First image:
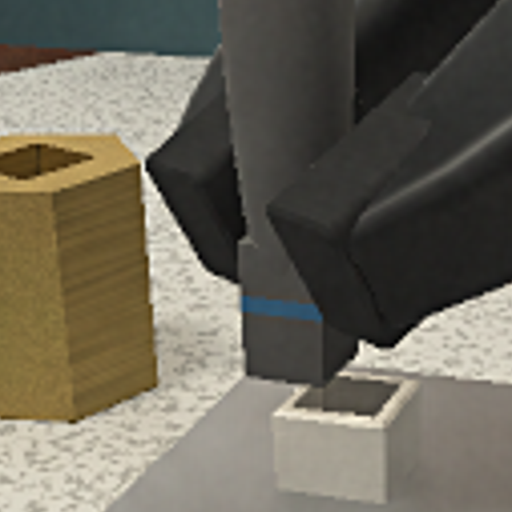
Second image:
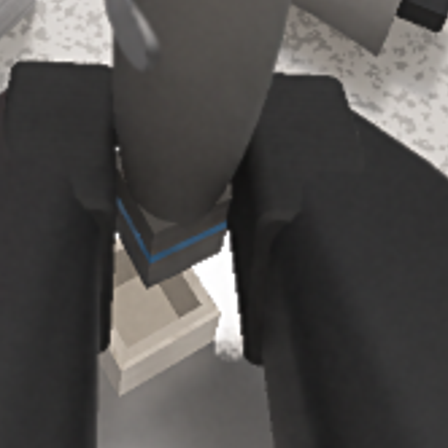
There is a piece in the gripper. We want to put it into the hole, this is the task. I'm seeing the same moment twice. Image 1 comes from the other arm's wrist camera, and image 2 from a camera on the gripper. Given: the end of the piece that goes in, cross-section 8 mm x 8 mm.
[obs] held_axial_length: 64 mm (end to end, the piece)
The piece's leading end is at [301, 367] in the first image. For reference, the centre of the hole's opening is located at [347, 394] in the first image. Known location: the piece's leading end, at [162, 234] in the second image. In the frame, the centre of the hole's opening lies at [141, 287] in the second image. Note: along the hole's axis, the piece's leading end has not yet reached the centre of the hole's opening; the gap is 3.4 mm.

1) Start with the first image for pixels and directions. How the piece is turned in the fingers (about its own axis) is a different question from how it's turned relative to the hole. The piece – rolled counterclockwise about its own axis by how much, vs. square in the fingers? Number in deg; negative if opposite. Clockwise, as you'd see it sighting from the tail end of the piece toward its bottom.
29
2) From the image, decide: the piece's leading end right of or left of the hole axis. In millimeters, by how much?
4 mm left
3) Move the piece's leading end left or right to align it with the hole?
right
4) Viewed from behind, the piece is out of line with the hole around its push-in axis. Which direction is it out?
Clockwise
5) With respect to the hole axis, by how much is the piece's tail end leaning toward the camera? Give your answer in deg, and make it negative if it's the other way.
0
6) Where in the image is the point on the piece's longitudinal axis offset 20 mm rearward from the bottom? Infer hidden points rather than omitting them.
[293, 160]
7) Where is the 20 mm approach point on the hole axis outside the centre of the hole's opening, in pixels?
[342, 192]
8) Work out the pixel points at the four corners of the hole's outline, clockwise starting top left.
[322, 373], [403, 382], [375, 417], [291, 407]
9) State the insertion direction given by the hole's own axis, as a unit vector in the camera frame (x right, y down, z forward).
[0.06, 0.90, 0.44]
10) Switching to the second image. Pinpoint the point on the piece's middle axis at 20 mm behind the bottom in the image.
[178, 137]
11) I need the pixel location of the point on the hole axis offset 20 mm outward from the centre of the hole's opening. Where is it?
[153, 198]
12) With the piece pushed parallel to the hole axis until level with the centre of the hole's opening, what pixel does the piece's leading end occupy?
[160, 248]
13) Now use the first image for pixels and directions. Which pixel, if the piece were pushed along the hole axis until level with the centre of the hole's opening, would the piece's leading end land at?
[303, 400]
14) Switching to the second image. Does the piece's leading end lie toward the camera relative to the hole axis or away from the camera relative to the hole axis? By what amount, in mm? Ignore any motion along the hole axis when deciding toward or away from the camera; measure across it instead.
4 mm away
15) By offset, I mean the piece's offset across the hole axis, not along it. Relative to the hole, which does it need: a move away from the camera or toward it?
toward
